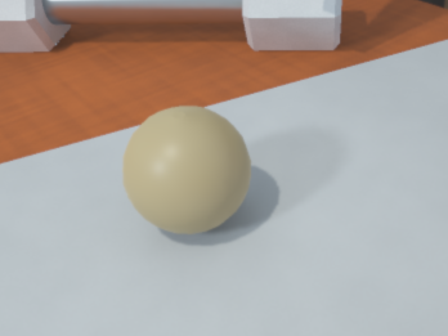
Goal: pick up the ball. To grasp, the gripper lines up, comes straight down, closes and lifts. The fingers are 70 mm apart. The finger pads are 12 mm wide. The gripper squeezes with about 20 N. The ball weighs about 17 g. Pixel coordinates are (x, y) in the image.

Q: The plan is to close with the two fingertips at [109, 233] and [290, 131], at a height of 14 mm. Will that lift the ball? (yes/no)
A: yes
